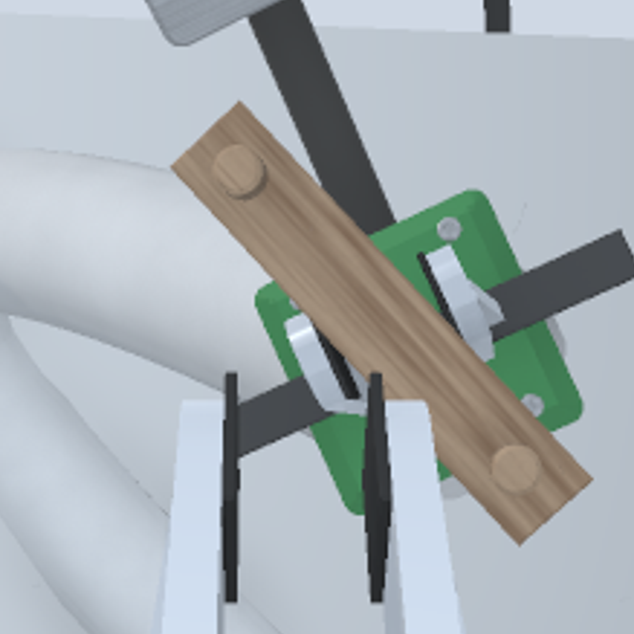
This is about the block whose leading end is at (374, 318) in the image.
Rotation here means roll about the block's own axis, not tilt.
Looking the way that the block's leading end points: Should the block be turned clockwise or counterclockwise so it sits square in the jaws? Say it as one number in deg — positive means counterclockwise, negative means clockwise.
18

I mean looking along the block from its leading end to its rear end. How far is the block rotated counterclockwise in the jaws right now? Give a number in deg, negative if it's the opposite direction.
18
